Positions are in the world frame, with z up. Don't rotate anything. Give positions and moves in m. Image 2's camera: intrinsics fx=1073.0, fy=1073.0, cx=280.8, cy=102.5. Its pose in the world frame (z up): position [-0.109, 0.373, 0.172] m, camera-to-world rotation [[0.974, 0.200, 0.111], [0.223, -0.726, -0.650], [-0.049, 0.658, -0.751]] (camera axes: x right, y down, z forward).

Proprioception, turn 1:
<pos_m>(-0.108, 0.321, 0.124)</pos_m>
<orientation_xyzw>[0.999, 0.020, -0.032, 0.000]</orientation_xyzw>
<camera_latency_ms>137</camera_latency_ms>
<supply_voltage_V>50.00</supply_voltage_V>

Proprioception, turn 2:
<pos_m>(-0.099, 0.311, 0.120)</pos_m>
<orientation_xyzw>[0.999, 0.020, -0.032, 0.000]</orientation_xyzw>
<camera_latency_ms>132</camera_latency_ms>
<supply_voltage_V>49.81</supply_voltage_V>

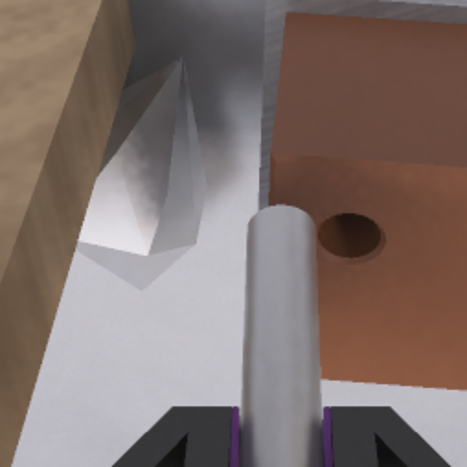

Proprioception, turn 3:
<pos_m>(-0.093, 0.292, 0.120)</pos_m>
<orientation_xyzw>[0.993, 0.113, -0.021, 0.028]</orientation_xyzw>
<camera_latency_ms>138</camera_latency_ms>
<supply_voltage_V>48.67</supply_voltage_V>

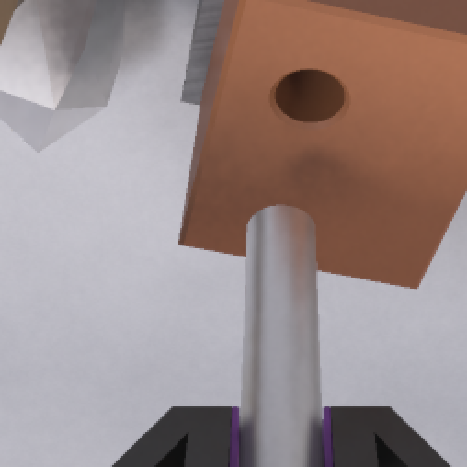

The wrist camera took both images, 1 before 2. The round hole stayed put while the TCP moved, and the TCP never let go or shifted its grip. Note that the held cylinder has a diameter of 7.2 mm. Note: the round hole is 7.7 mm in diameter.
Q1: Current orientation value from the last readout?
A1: [0.993, 0.113, -0.021, 0.028]
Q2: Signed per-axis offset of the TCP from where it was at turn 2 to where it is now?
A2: (0.006, -0.019, 0.000)
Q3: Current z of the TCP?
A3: 0.120 m
